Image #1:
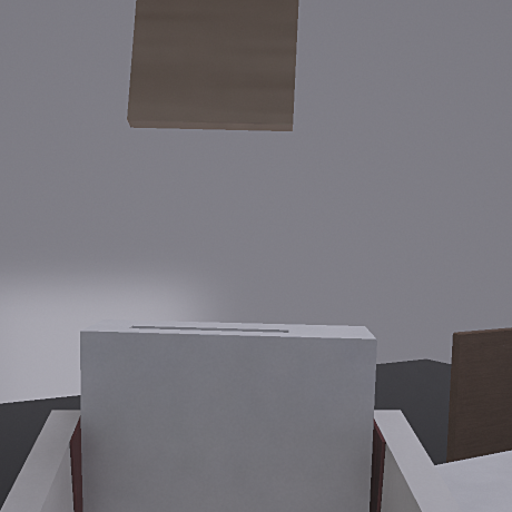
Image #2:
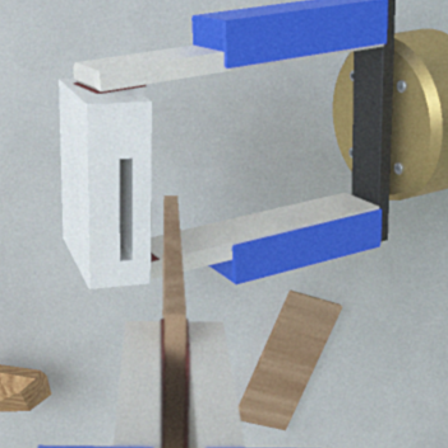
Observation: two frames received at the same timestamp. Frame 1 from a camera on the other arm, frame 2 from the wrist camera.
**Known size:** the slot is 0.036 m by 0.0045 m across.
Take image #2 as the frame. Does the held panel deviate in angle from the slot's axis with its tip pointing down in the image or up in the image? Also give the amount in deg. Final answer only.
Down, 1 deg
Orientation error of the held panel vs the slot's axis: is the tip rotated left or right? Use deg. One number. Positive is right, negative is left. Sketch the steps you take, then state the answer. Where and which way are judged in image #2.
Tip at (169, 254)
50 mm back along its center line: (172, 323)
If it were straight, that would be at (228, 325)
The difference has a component of 54.7 px left
At about 4.1 px/mm, that's 54.7 / 4.1 = 13.3 mm
Its tail end leans asin(13.3 / 50) = 15° that way, so its tip points right
Answer: +15
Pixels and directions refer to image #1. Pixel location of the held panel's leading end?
(209, 126)
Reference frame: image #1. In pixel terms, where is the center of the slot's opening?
(208, 329)
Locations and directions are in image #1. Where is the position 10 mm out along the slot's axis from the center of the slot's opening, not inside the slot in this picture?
(209, 285)
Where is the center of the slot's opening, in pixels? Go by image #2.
(126, 210)
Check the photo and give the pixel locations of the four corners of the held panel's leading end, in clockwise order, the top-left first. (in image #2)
(163, 195), (177, 195), (175, 311), (162, 311)
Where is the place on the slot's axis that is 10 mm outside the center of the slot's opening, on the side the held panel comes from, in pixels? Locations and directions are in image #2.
(133, 219)
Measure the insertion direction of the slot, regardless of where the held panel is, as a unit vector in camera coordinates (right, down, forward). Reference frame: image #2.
[-0.25, -0.33, 0.91]
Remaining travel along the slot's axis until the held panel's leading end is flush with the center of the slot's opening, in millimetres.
44.3 mm
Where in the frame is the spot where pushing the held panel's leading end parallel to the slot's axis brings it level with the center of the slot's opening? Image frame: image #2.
(133, 210)
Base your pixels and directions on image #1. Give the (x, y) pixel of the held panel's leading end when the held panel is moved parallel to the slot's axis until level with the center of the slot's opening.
(206, 330)
